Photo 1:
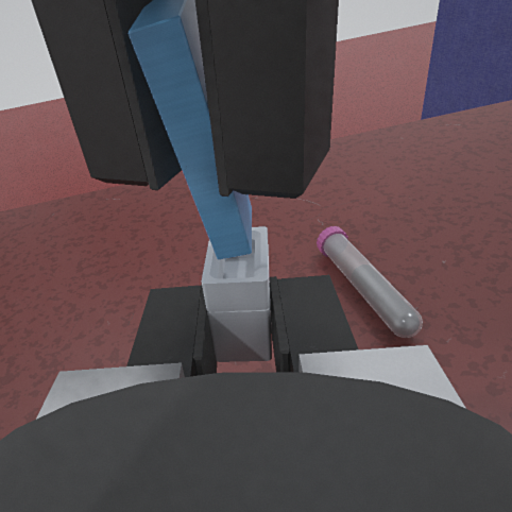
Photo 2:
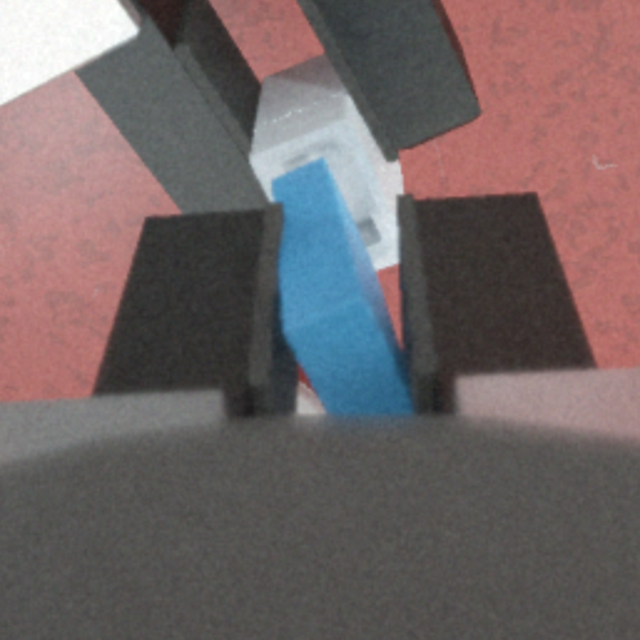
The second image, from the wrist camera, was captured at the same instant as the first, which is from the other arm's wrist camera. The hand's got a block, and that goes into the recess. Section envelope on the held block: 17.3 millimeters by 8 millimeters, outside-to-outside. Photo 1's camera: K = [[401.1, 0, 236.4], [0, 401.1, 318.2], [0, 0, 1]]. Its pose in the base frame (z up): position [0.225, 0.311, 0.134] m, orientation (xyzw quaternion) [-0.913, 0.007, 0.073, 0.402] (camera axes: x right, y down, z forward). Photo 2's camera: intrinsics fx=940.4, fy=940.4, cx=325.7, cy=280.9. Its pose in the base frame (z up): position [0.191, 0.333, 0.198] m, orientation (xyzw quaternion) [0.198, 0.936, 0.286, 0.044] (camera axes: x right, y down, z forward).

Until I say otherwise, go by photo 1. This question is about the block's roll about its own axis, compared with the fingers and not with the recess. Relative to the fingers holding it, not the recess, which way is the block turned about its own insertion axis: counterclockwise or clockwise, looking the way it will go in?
Counterclockwise
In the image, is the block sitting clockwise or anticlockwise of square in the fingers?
anticlockwise
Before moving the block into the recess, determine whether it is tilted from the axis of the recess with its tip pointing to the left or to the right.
Right
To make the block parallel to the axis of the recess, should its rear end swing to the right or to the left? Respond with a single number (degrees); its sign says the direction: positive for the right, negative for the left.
+10
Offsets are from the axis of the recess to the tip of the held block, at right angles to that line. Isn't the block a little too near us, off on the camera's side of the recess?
Yes
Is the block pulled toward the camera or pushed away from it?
pulled
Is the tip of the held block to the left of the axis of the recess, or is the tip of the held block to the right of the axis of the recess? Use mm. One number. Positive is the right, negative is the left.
0
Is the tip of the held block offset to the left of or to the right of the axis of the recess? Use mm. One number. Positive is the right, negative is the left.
0
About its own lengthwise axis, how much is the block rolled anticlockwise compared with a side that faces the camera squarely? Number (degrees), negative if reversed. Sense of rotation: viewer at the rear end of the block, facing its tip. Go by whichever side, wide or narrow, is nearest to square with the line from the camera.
-13
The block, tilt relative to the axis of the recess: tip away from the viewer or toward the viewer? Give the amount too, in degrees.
Away, 7 degrees
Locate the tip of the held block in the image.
[235, 232]
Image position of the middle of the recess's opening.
[236, 252]
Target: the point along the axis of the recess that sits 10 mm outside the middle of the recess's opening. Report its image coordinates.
[232, 216]
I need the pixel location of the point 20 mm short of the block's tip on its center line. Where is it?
[209, 153]
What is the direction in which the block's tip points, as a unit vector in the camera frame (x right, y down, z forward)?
[0.25, 0.63, 0.74]
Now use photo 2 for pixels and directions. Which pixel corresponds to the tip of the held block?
[322, 222]
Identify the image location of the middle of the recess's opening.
[332, 209]
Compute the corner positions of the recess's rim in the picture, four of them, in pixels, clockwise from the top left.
[279, 168], [336, 146], [383, 247], [329, 266]
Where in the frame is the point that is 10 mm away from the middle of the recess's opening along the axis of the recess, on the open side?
[332, 247]
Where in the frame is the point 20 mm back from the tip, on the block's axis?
[336, 283]
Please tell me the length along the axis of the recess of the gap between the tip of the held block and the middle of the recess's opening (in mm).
7 mm
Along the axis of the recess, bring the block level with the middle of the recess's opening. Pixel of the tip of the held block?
[323, 196]
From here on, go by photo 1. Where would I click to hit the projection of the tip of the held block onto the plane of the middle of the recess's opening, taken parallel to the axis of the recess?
[238, 258]
